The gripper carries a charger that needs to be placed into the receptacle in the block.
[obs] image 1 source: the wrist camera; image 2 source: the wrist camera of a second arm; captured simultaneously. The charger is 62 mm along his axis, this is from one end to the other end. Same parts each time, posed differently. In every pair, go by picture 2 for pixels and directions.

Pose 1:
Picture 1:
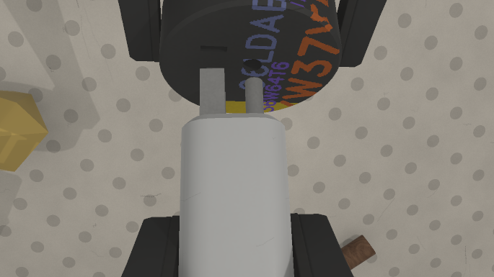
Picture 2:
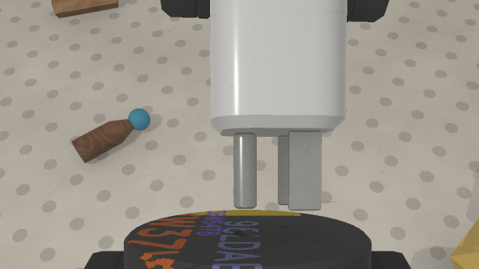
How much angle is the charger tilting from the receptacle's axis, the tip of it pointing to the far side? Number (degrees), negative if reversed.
-5
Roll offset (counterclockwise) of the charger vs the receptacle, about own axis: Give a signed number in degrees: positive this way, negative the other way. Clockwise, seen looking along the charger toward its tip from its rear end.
5
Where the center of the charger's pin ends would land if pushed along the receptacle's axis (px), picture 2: (273, 233)
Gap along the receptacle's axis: 5.4 mm

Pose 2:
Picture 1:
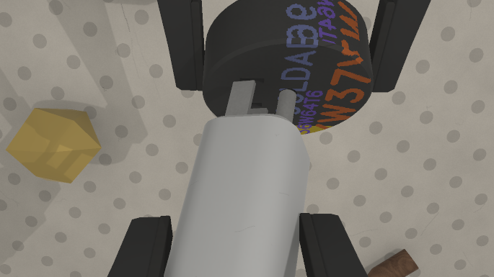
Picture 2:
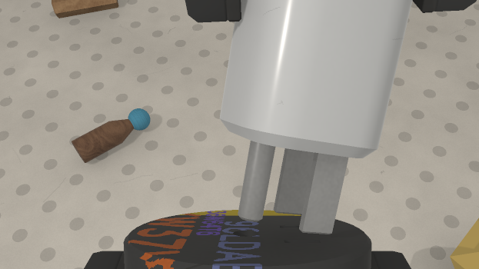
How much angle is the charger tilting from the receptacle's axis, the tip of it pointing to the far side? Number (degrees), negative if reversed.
3
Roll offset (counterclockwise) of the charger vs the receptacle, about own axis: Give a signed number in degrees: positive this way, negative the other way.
20
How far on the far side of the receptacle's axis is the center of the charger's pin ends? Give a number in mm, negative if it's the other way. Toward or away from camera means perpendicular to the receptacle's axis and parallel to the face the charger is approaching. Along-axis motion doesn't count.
-4.8
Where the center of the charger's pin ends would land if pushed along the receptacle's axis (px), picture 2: (277, 239)
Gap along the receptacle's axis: 3.7 mm
